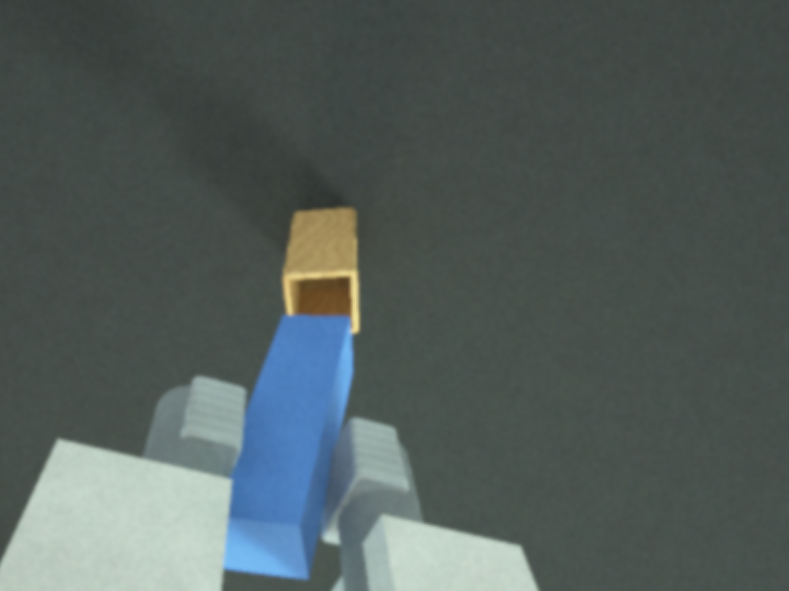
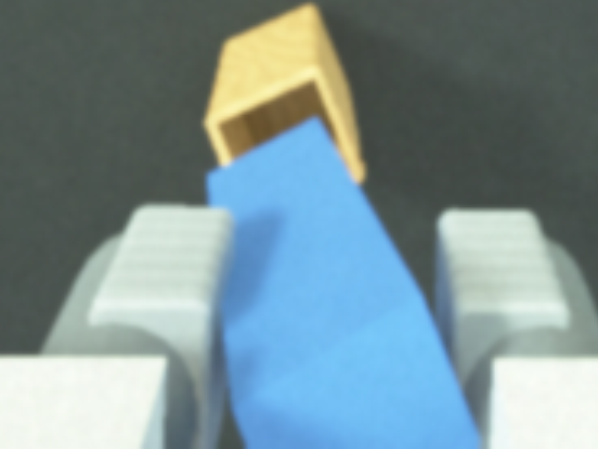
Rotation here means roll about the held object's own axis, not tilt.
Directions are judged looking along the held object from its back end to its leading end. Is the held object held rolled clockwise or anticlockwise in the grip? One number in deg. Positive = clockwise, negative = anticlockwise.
-25.6

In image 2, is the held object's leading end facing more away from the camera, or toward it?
Away

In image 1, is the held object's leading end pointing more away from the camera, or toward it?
Away

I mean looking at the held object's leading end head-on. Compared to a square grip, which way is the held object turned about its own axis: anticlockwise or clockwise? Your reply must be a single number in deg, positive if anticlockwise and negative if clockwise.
-25.6

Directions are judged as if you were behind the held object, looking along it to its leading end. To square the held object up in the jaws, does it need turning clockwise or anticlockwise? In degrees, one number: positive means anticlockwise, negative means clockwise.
-25.6
